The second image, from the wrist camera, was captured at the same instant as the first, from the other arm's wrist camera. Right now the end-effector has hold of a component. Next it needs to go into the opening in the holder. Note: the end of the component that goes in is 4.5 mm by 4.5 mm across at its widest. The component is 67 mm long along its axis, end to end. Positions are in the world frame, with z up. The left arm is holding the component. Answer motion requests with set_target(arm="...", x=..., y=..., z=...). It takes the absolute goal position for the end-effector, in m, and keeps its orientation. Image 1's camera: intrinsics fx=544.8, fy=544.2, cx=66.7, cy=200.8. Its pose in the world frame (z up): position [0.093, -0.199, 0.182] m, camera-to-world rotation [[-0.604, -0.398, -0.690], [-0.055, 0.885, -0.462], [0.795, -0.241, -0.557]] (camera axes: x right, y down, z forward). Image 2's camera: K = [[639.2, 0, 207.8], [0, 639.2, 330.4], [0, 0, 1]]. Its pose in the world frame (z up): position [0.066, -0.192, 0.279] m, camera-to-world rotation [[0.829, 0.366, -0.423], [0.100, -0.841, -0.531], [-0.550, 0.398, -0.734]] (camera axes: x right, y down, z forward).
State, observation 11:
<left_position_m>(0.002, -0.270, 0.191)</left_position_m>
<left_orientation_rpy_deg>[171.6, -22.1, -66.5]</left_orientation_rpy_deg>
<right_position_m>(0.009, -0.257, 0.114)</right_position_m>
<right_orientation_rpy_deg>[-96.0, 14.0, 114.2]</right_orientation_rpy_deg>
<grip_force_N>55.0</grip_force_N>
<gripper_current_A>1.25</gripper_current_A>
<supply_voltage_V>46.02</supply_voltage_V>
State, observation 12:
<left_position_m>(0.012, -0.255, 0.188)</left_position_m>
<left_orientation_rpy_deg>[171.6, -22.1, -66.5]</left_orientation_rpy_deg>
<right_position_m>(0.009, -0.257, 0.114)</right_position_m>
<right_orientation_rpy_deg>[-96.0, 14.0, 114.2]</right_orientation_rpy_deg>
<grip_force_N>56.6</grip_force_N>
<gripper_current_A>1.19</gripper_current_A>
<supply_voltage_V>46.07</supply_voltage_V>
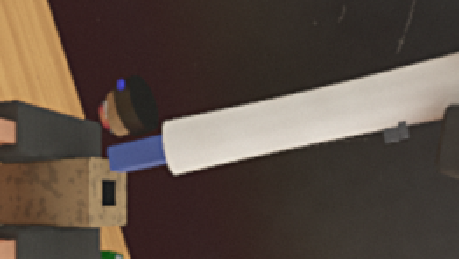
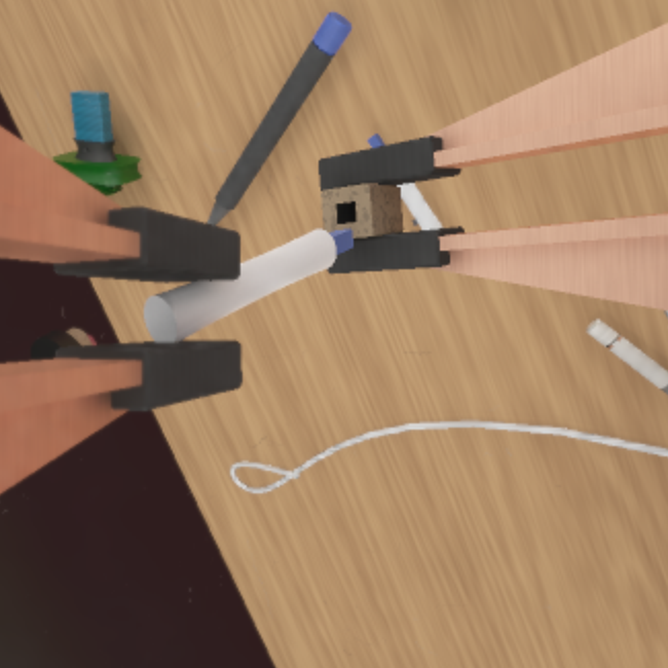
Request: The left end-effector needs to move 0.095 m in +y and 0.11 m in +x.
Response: set_target(arm="left", x=0.122, y=-0.160, z=0.188)
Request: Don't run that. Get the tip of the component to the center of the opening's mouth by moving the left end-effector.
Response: set_target(arm="left", x=0.010, y=-0.249, z=0.186)
